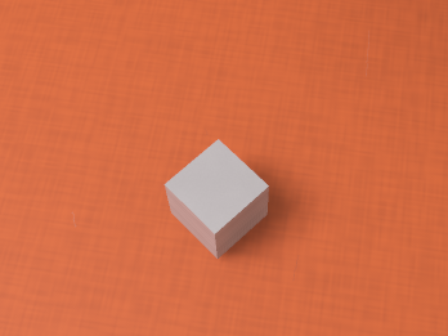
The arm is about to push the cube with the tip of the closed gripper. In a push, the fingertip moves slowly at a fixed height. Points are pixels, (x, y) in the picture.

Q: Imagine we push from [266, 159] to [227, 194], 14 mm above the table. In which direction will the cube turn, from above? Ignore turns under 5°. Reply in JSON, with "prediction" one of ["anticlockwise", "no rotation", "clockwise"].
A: {"prediction": "no rotation"}
